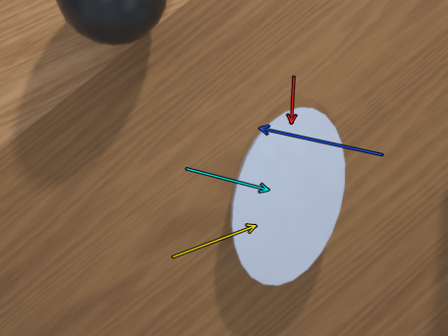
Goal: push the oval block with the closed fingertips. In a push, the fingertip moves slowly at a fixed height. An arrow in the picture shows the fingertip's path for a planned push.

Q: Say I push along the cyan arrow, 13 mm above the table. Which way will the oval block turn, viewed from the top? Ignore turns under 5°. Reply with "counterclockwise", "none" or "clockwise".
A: none
